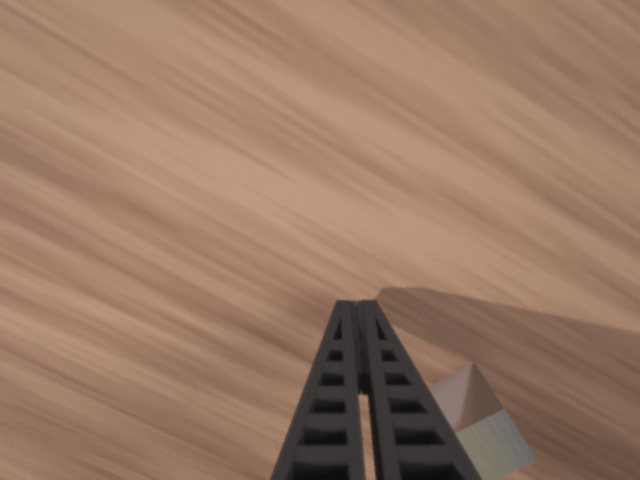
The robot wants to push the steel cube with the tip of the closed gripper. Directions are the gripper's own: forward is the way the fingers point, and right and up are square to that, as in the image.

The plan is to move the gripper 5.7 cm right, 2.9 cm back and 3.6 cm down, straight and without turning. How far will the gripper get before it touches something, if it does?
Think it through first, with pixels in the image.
Path of the gripper's tip: (355, 310) to (532, 452)
Height above the table: 1.0 cm to 2.4 cm
After 3.9 cm, a finger hits the steel cube at (480, 421).
Answer: About 3.9 cm
